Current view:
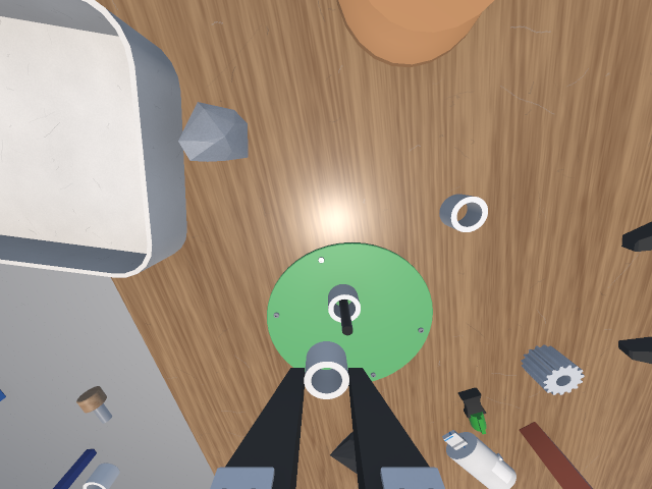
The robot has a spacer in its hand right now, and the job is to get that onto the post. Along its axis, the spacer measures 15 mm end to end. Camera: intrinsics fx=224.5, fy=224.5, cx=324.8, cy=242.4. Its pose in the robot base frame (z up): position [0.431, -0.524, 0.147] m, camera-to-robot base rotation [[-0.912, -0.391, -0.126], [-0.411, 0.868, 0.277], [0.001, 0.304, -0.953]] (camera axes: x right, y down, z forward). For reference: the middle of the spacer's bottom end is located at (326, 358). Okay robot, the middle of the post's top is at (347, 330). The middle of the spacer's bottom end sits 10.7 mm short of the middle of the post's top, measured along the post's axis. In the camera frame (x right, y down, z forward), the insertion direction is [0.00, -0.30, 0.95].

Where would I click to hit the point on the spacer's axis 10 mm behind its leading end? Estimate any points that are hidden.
(326, 373)
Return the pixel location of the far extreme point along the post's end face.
(347, 335)
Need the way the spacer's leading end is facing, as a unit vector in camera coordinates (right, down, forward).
[-0.01, -0.23, 0.97]
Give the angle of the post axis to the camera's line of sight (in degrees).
39
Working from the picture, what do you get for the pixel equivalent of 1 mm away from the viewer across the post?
1.5
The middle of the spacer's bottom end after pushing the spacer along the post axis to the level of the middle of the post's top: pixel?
(326, 343)
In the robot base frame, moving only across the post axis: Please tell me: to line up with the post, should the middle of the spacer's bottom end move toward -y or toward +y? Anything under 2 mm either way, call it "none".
-y
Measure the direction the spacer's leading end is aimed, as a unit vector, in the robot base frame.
[-0.02, 0.08, -1.00]
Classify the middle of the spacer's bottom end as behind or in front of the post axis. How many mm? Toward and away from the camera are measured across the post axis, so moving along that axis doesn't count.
8 mm behind
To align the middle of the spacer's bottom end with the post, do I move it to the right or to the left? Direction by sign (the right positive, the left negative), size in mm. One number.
13
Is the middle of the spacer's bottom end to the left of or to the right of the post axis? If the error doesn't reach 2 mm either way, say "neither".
left
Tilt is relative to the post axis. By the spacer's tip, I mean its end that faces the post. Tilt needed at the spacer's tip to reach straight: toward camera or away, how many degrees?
Toward, 5°
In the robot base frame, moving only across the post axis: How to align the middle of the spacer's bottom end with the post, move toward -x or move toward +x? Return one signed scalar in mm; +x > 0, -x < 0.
-8
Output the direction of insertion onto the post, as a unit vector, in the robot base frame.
[0.00, 0.00, -1.00]
